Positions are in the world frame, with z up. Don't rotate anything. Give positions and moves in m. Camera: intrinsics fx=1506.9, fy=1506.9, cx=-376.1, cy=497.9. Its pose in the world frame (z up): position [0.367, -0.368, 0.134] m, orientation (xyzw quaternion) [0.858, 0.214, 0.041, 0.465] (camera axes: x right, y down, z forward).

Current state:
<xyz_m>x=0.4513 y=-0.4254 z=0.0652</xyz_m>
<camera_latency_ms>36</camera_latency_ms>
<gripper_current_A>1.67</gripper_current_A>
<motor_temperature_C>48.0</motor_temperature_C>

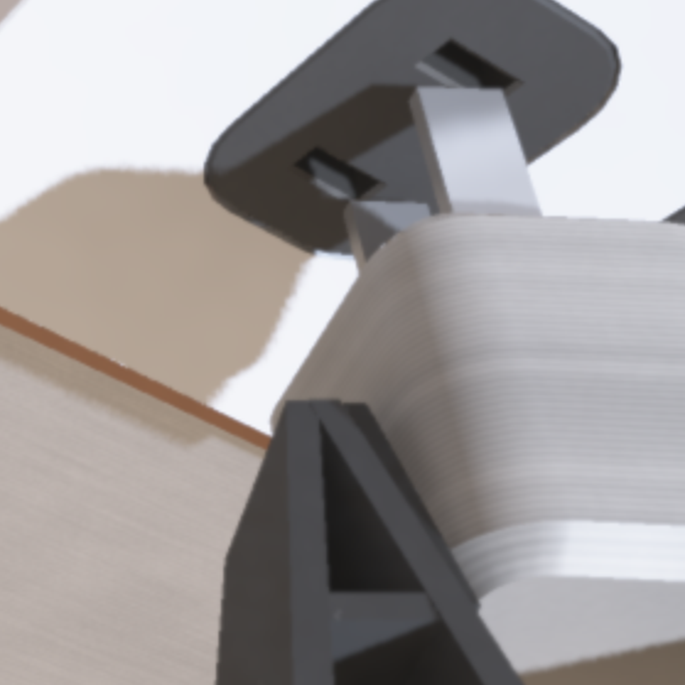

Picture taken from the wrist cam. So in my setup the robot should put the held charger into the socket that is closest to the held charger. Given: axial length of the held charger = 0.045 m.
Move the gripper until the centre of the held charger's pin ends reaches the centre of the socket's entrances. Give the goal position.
x=0.4498 y=-0.4253 z=0.0635
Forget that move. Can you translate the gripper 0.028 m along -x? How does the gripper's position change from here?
x=-0.0280 y=0.0000 z=0.0000
